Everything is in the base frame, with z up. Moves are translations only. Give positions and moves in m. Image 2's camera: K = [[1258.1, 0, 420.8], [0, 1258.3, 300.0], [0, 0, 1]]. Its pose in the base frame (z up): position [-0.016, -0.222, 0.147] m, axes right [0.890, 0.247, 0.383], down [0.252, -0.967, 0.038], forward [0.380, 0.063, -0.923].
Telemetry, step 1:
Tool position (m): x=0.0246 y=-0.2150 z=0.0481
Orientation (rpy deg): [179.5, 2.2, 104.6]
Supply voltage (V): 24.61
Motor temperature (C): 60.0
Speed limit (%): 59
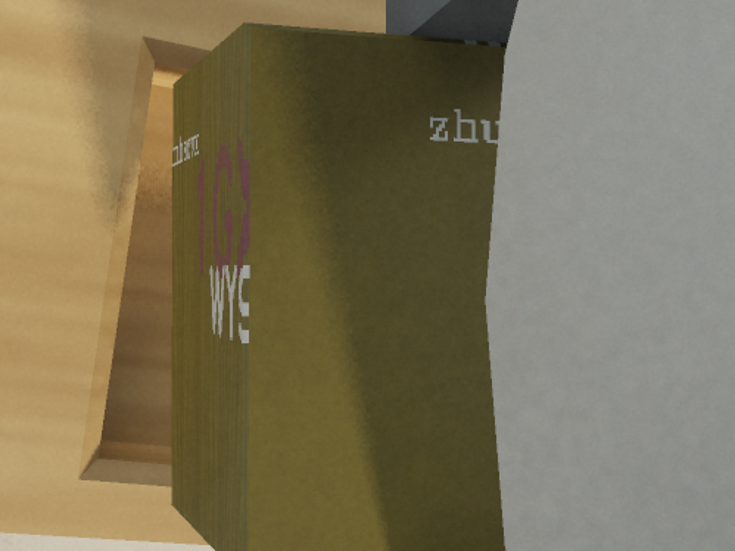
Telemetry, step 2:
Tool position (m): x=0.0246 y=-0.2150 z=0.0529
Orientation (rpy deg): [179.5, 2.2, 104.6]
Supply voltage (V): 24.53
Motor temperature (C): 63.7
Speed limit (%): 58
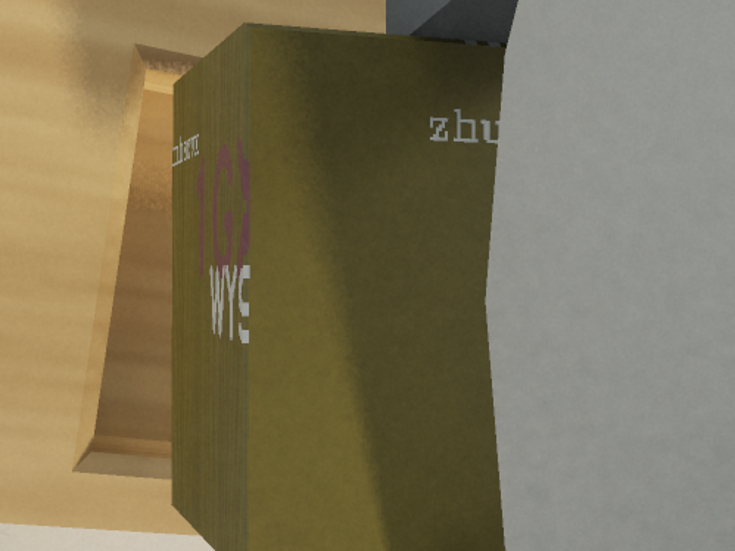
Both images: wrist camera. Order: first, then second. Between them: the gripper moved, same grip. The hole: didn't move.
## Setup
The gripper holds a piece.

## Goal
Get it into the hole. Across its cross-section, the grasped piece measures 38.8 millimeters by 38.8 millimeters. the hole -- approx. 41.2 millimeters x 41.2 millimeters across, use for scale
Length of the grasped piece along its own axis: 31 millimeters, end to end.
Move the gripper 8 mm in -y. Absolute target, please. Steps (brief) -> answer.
Now at x=0.0246 y=-0.2150 z=0.0529
Move by x=0.0000 y=-0.0080 z=0.0000
x: 0.0246 + 0.0000 = 0.0246
y: -0.2150 - 0.0080 = -0.2230
z: 0.0529 + 0.0000 = 0.0529
So: x=0.0246 y=-0.2230 z=0.0529
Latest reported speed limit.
58%
